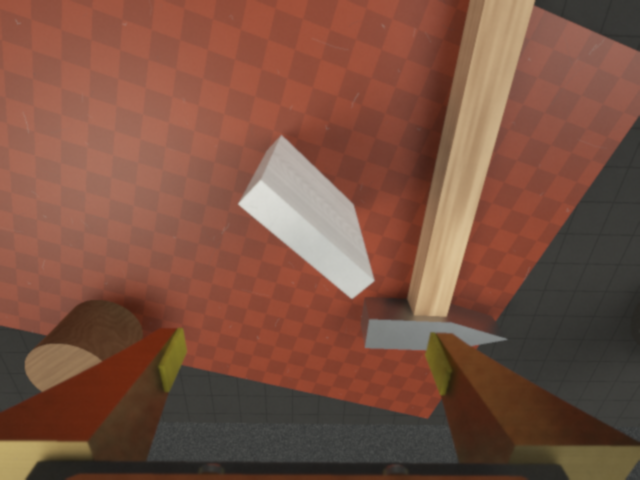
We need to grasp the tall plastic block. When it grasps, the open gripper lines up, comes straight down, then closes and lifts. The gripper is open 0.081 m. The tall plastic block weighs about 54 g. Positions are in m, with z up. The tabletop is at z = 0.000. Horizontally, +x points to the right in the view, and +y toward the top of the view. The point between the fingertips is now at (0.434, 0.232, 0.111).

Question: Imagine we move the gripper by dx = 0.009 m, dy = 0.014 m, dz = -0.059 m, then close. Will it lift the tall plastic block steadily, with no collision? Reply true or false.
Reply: true
